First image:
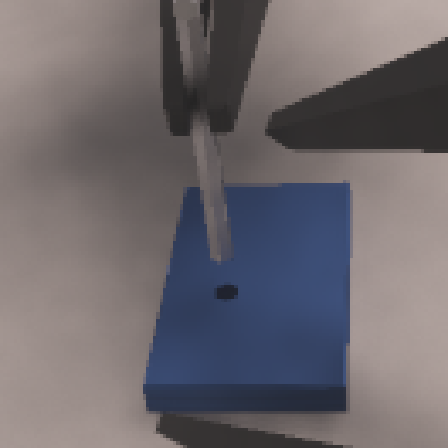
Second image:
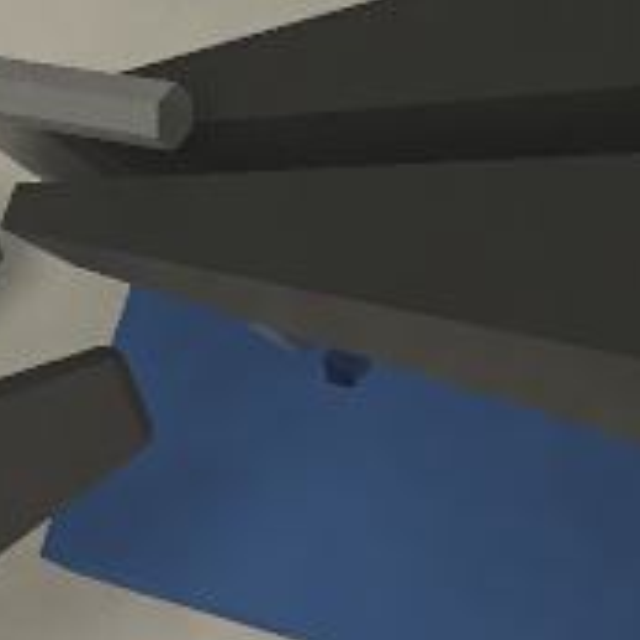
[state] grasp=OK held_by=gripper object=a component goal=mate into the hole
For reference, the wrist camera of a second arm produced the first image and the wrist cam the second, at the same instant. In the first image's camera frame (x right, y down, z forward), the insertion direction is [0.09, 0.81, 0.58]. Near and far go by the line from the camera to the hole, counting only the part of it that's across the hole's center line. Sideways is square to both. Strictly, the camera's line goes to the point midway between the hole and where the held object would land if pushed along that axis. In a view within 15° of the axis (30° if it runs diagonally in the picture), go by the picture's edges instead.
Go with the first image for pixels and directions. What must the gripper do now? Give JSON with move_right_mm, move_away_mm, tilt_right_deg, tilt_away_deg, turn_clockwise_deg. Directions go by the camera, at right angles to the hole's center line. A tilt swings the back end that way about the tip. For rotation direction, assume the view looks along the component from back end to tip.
{"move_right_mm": -0.2, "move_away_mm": -0.2, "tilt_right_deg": 0, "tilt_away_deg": 0, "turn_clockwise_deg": 0}
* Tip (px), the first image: (222, 256)
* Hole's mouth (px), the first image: (226, 292)
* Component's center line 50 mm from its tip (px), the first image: (187, 6)
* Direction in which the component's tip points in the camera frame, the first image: [0.10, 0.81, 0.58]
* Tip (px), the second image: (302, 330)
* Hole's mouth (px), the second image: (347, 361)
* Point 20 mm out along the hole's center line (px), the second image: (233, 281)
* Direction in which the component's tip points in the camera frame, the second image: [0.51, 0.43, 0.75]
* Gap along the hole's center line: 8.4 mm
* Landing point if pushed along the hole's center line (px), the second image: (348, 363)
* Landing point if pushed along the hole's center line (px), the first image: (227, 291)
